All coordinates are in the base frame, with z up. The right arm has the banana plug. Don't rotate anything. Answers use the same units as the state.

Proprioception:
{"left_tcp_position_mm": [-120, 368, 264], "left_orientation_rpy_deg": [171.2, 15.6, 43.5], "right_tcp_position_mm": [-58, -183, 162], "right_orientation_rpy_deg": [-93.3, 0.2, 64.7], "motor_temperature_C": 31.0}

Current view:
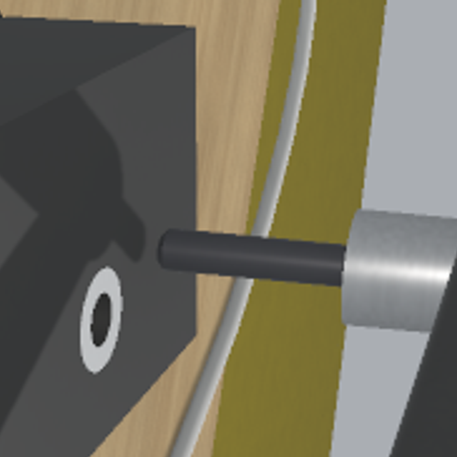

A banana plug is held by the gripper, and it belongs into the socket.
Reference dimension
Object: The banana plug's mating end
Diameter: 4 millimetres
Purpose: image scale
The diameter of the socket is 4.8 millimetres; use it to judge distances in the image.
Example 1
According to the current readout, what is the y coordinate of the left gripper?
368 mm
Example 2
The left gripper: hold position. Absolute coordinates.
[-120, 368, 264]
